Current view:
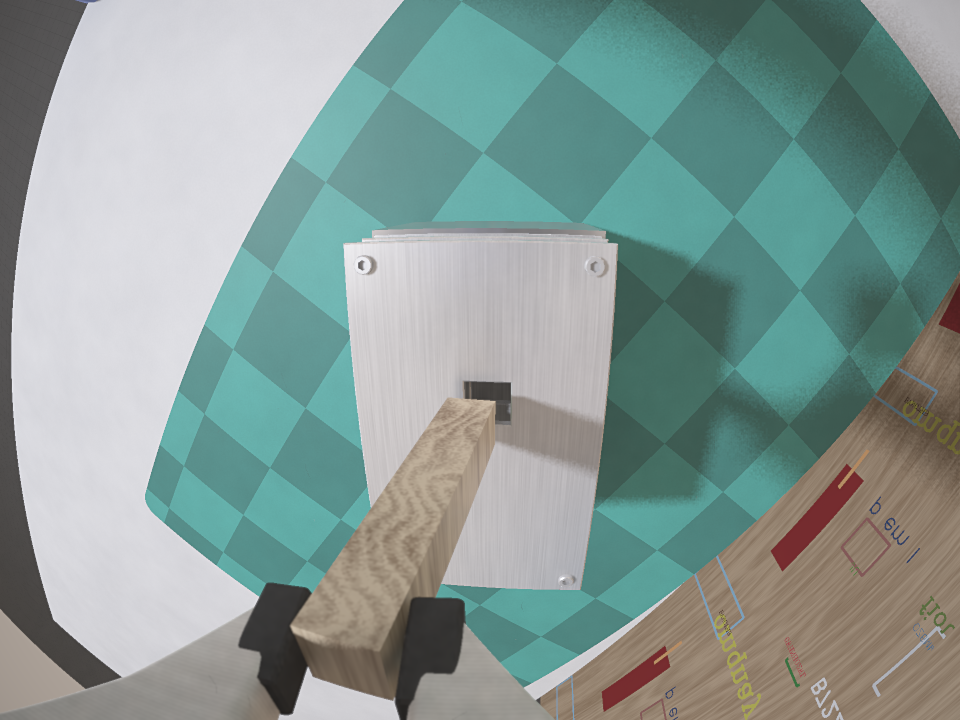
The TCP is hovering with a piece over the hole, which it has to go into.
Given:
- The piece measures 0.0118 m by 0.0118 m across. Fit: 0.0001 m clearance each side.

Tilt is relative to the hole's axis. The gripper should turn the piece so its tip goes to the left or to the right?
So the tip goes to the left.
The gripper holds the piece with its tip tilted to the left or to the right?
The tip is tilted to the right.
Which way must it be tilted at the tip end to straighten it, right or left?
left
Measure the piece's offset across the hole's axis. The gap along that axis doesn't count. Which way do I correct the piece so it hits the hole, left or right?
right
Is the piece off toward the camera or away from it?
away
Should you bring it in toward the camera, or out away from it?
In toward the camera
